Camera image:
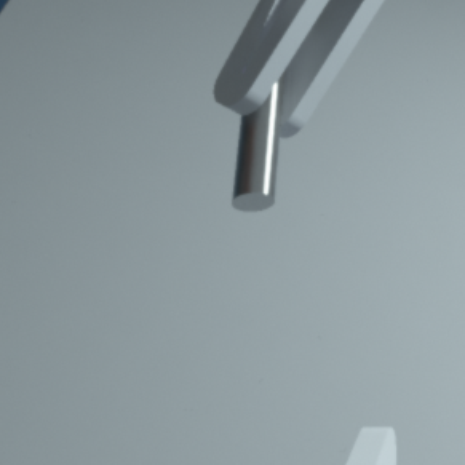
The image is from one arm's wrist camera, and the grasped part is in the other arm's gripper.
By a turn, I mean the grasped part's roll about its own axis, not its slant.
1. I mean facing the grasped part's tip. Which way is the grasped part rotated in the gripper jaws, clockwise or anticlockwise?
Anticlockwise
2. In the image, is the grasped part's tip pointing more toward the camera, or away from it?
Toward
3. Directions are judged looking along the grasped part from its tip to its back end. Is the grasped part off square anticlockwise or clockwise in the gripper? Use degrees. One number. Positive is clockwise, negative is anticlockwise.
-18
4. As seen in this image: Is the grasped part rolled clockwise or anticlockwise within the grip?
Anticlockwise
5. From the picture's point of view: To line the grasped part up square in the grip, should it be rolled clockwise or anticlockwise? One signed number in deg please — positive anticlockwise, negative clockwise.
-18
